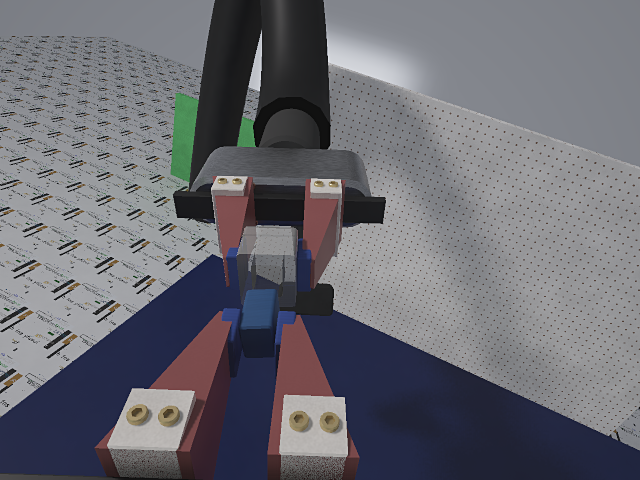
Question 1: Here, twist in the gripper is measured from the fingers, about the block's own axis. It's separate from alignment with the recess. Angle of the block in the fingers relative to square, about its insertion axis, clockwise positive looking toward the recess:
-7°
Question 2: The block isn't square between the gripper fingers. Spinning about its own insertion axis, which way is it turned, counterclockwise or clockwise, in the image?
counterclockwise
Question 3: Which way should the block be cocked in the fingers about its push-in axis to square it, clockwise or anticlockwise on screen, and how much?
clockwise, 7°
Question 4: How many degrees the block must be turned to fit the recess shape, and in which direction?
5° clockwise
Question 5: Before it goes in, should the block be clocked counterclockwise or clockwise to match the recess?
clockwise
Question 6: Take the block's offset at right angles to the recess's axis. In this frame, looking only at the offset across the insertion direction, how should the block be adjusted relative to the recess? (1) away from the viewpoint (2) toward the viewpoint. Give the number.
2
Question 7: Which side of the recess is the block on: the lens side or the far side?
the far side
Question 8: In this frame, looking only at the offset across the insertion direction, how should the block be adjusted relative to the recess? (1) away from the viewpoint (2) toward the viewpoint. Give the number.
2
